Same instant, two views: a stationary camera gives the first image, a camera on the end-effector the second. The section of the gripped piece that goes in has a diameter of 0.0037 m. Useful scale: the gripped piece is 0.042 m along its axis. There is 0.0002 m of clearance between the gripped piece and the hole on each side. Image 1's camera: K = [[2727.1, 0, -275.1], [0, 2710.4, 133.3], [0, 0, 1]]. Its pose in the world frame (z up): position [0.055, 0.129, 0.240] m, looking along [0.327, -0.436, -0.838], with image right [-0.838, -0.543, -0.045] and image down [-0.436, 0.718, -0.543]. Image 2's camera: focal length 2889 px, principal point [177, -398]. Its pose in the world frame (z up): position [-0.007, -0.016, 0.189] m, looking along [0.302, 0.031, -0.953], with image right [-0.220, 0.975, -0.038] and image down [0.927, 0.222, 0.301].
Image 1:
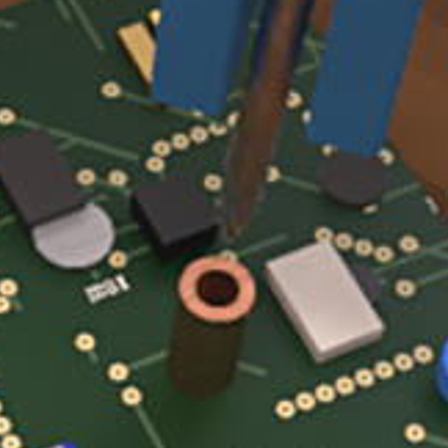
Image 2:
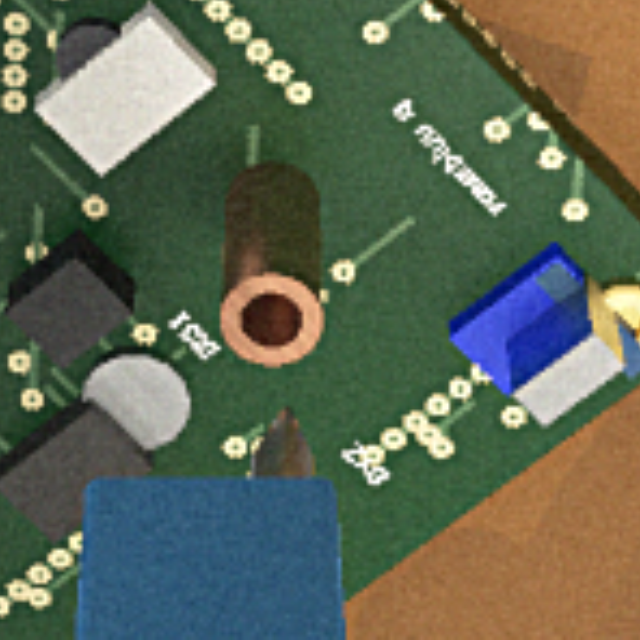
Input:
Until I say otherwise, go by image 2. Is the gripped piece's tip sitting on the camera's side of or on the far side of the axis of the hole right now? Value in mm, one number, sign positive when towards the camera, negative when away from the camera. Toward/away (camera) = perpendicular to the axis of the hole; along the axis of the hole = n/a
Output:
+0.1
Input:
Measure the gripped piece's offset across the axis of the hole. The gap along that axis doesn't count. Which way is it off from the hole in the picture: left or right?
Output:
Right
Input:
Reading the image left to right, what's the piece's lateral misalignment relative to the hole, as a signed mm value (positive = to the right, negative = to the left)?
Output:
+1.1 mm
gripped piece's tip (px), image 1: [228, 239]
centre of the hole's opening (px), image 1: [217, 288]
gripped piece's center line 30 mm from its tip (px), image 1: [281, 33]
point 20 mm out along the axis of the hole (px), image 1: [242, 173]
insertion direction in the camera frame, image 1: [0.04, 0.54, 0.84]
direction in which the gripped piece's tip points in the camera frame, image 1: [0.01, 0.58, 0.82]
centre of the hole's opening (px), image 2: [271, 320]
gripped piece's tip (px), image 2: [287, 410]
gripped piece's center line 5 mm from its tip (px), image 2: [283, 456]
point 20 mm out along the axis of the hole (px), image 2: [269, 501]
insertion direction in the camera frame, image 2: [0.04, -0.30, 0.95]
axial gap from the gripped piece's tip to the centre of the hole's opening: 10.6 mm
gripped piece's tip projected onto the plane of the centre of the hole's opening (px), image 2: [287, 318]
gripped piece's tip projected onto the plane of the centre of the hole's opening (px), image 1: [215, 298]
